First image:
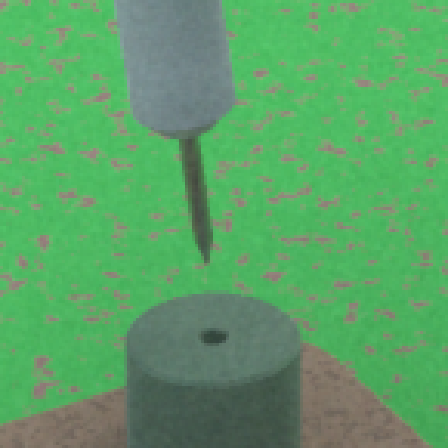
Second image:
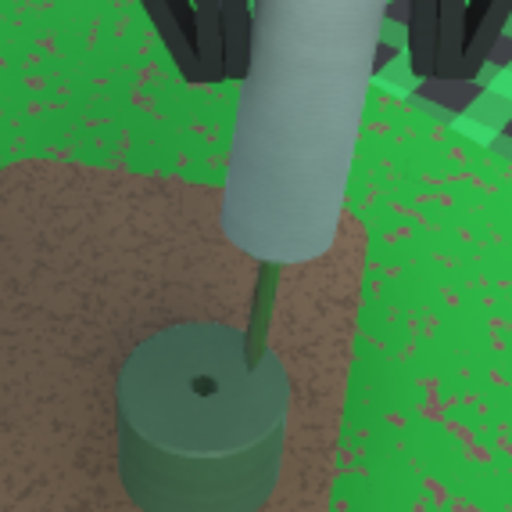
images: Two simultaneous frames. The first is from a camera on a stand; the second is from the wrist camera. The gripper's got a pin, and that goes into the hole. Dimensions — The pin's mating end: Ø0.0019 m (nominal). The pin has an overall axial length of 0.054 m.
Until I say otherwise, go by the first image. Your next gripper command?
Swing the pin's top 7 deg right, pivoting on its bottom. Move the pin 4.6 mm toward the camera. Then guide it straight in.
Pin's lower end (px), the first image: (207, 264)
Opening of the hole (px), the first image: (213, 336)
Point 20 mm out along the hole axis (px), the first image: (211, 139)
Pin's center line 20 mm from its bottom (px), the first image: (178, 69)
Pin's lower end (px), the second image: (249, 373)
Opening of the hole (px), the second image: (203, 384)
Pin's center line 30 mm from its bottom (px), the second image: (304, 82)
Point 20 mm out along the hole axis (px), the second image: (213, 223)
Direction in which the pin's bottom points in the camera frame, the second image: [-0.15, 0.81, 0.56]
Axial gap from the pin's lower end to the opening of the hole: 4.7 mm
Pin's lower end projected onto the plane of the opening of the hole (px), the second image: (246, 407)
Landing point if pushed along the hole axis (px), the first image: (207, 309)
